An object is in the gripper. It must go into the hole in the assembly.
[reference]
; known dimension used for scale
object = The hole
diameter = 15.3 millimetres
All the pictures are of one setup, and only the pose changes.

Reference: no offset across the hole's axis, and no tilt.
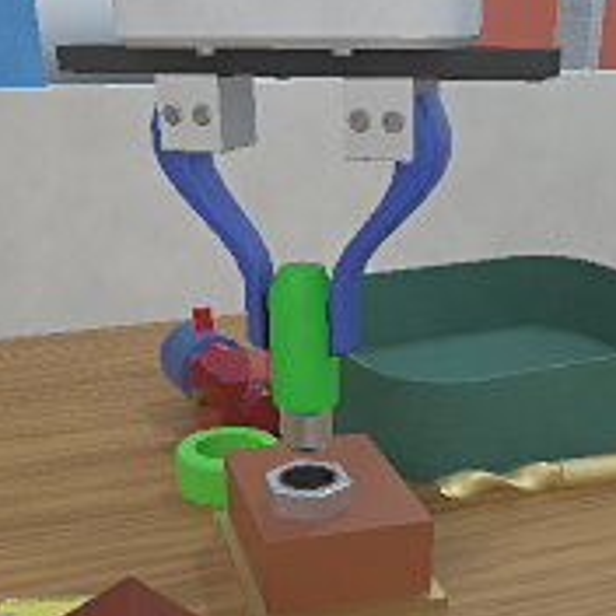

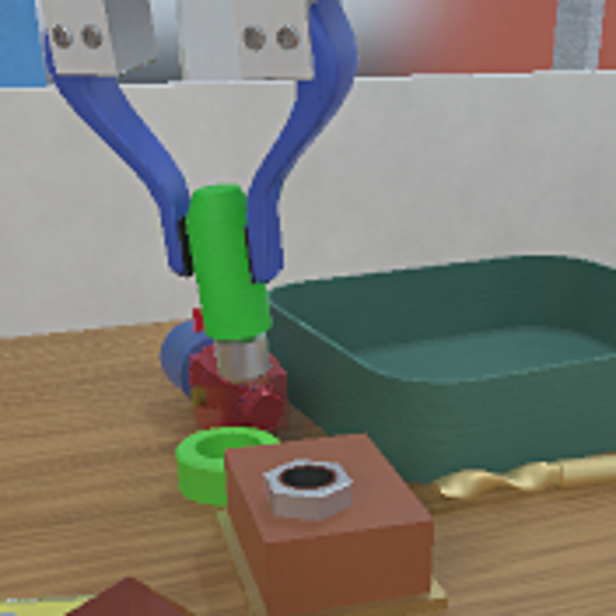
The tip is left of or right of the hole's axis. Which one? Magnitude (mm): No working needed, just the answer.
left, 16.5 mm

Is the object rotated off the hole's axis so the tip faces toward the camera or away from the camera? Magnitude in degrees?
away, 1°

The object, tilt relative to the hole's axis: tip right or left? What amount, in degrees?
right, 5°
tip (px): (246, 377)
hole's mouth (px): (307, 477)

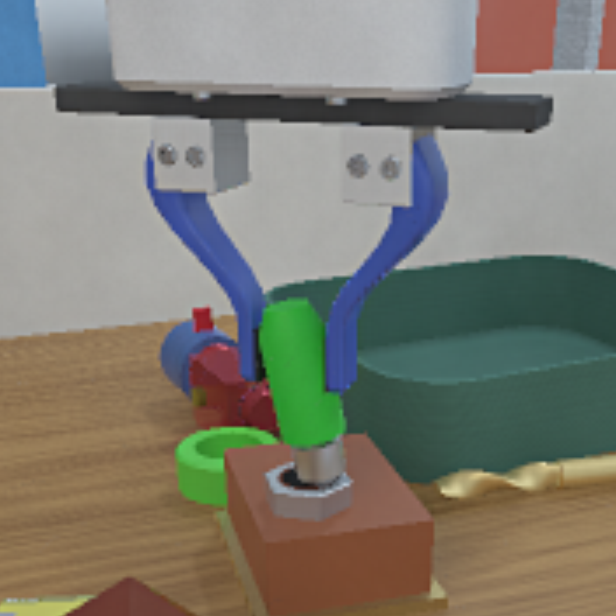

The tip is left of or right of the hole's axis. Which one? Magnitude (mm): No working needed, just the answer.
right, 4.6 mm

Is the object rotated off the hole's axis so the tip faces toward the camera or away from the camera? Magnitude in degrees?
toward, 2°

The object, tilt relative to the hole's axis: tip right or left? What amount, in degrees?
right, 10°
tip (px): (323, 477)
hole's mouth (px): (307, 477)
